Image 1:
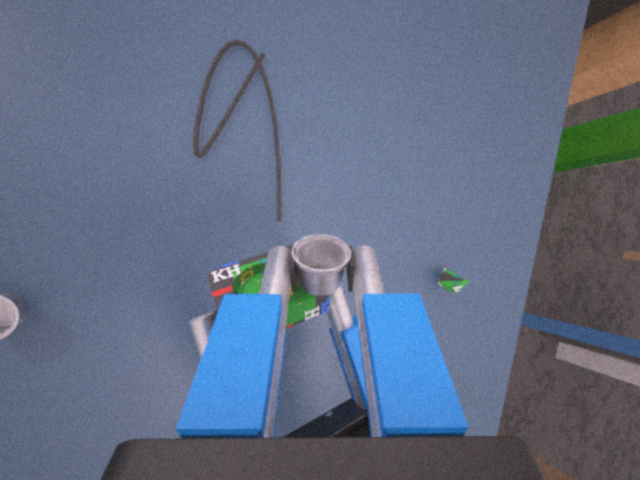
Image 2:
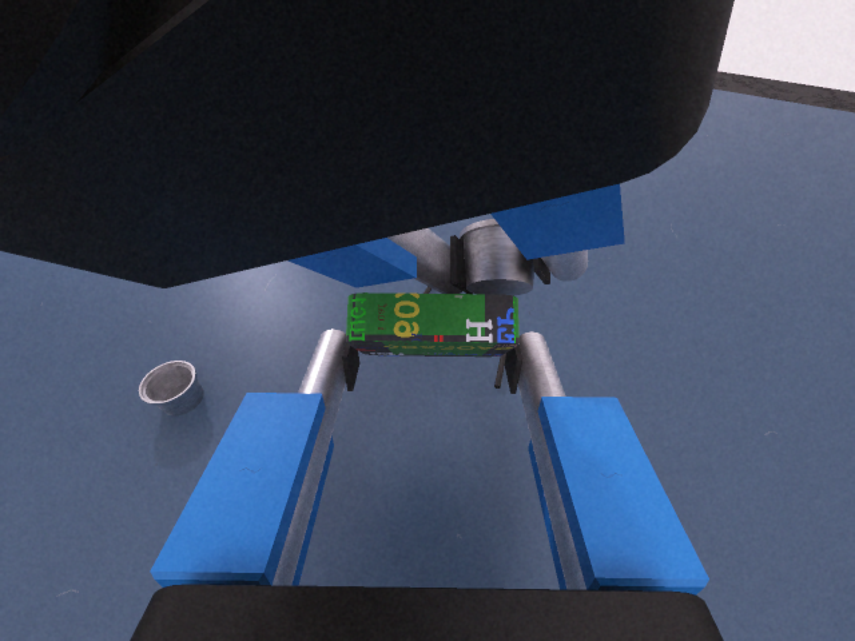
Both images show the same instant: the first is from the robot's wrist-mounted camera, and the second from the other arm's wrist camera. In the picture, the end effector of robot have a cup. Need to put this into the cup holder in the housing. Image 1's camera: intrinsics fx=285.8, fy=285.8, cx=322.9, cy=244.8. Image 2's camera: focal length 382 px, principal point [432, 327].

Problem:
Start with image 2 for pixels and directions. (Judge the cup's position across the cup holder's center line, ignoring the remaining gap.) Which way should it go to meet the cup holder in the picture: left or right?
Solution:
Left
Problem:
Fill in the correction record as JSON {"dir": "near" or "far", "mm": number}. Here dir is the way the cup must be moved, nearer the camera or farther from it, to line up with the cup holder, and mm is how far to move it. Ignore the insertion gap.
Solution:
{"dir": "far", "mm": 12.7}
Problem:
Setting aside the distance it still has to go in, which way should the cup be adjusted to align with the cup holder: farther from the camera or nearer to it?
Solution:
Farther
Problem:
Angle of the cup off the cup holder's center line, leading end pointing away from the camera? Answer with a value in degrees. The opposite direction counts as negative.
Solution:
1
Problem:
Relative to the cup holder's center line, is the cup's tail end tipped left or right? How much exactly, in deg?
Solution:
2 deg right
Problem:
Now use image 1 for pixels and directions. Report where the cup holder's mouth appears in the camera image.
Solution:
[264, 283]
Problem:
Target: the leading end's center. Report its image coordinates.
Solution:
[319, 279]
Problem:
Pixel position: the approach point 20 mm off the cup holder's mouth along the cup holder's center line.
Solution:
[260, 254]
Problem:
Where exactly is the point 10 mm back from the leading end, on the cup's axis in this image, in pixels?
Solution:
[320, 265]
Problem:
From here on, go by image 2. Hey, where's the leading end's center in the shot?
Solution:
[499, 288]
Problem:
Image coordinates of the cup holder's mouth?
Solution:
[425, 307]
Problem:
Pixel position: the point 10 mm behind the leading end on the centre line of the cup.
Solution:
[499, 261]
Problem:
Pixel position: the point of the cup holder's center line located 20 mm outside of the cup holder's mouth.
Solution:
[426, 258]
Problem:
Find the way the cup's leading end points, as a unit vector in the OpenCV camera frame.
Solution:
[-0.05, 0.99, -0.16]
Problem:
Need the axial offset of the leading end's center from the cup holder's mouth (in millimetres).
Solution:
3.8
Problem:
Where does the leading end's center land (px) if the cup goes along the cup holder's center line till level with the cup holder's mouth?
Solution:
[499, 299]
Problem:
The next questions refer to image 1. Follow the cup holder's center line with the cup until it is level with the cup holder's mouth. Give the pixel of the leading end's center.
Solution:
[319, 284]
